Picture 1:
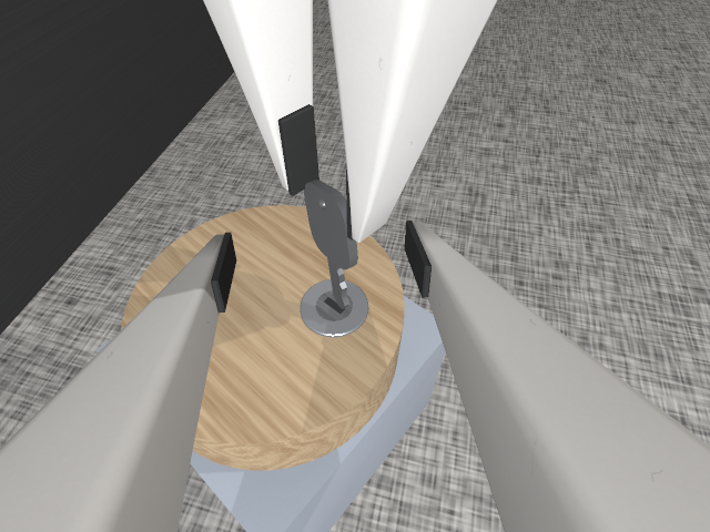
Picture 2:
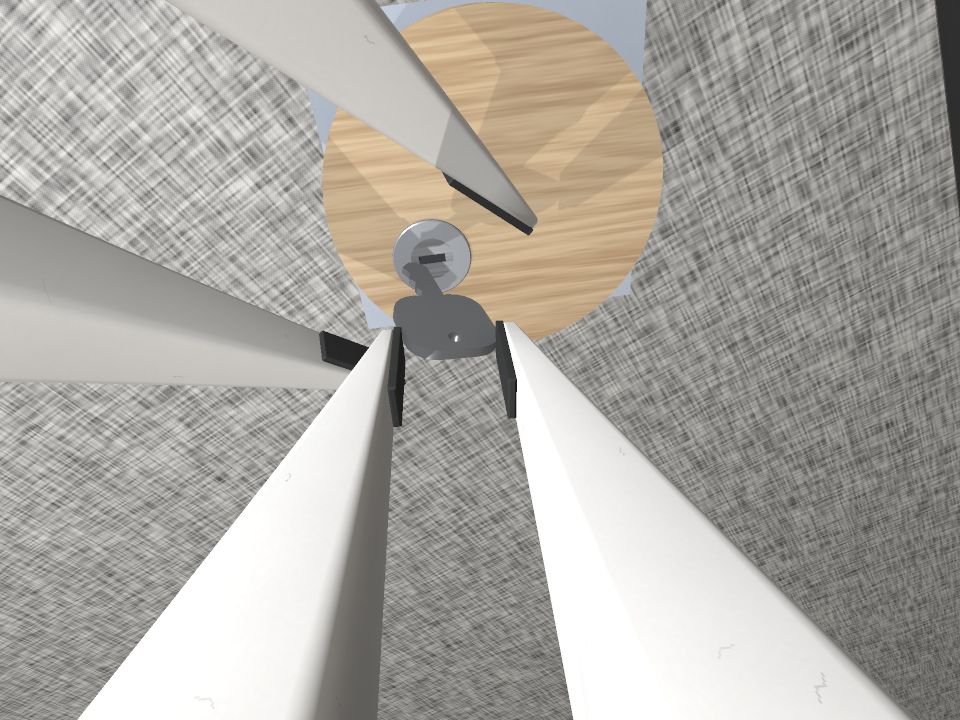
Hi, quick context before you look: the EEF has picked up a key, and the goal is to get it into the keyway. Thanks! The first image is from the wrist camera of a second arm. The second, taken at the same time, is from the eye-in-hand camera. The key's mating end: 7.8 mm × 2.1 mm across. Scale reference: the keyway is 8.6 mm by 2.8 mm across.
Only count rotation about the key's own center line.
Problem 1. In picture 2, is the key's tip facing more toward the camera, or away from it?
away

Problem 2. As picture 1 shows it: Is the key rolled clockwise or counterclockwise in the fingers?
clockwise
